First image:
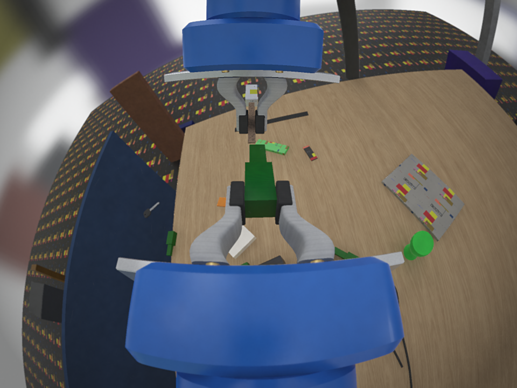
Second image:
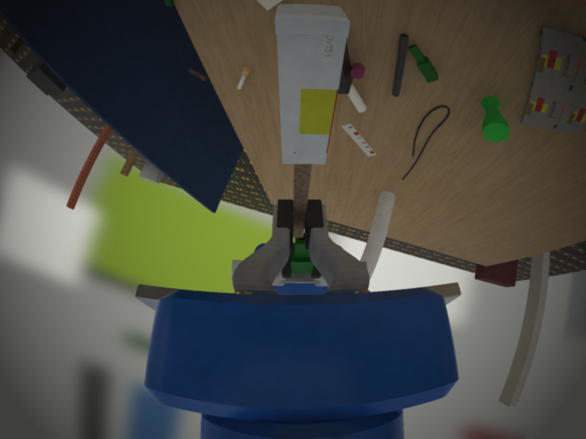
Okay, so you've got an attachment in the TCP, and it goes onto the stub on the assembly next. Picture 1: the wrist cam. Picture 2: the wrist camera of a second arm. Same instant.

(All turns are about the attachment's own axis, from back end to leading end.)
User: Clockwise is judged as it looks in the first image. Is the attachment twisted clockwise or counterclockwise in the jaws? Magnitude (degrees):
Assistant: 0 deg
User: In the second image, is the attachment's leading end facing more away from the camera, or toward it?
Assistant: Toward
